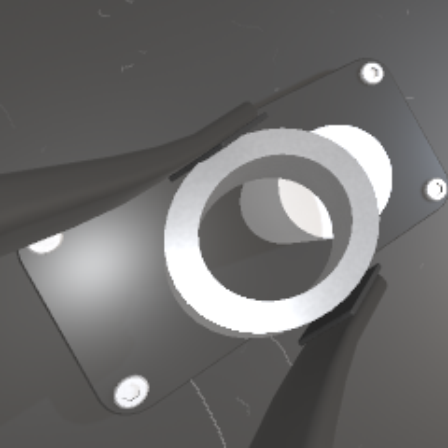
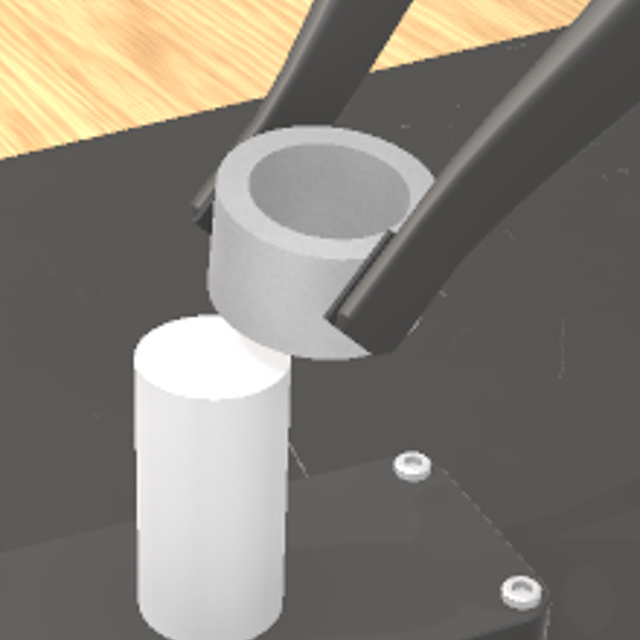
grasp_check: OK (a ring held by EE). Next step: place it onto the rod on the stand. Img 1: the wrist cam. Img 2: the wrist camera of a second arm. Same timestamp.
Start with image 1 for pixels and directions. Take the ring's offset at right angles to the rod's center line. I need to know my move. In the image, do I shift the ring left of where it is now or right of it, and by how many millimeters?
Right of it, 13 mm
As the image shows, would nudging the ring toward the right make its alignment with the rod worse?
No
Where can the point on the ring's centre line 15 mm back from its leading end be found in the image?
(276, 227)
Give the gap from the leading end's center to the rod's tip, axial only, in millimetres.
6 mm
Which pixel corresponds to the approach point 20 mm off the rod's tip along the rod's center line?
(367, 169)
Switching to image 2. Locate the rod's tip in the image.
(213, 356)
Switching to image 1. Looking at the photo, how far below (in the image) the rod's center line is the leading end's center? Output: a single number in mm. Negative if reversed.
12
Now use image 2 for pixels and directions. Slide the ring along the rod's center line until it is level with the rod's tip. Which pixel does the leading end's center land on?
(315, 323)
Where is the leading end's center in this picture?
(316, 290)
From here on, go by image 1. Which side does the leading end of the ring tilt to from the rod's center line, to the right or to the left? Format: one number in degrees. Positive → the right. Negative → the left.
5
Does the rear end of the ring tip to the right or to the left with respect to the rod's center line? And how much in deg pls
Left, 5°
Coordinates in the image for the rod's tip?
(337, 180)
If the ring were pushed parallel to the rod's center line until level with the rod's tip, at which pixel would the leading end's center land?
(260, 242)
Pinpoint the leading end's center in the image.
(266, 241)
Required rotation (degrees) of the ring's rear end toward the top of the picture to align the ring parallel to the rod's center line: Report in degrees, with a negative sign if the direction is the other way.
-7
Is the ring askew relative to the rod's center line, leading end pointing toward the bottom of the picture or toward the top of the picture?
Down
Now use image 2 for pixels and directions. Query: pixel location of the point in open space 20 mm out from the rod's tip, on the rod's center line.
(214, 234)
